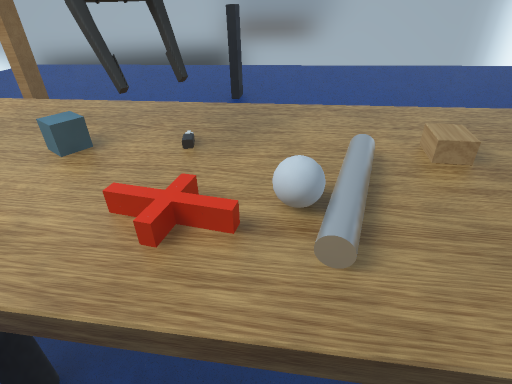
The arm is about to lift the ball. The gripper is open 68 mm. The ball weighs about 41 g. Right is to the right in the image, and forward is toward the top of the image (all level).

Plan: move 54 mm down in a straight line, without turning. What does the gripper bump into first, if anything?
Nothing
